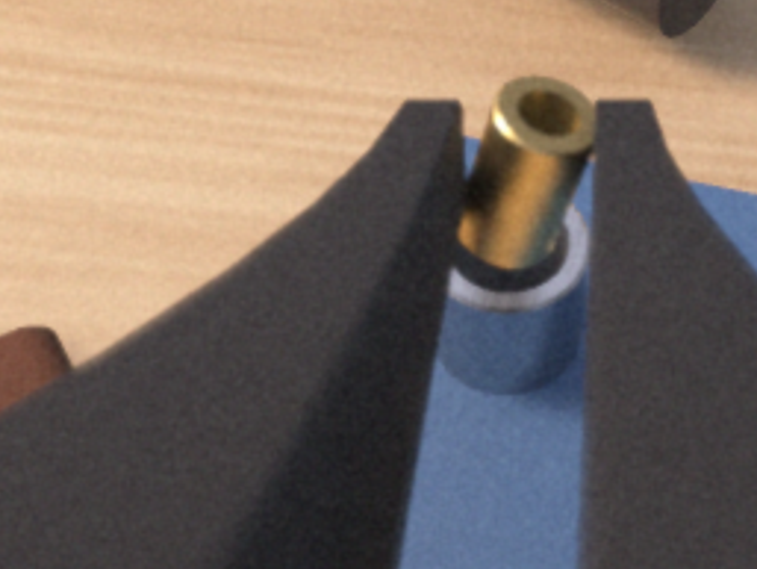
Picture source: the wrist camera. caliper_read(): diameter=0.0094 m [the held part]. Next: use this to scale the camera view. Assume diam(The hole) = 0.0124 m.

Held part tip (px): (506, 226)
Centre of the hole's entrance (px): (508, 241)
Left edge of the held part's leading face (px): (455, 218)
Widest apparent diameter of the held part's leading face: 103 px
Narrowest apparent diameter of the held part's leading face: 76 px
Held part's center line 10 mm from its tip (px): (533, 153)
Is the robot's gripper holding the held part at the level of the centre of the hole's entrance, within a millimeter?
No
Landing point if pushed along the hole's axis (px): (505, 283)
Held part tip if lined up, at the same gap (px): (509, 183)
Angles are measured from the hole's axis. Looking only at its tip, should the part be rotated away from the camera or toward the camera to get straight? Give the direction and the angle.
Away from the camera, 4°
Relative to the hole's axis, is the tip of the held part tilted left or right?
Left
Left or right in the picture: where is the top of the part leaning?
Right
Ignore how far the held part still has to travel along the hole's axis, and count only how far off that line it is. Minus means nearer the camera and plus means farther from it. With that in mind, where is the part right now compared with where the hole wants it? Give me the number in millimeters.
-5.0 mm
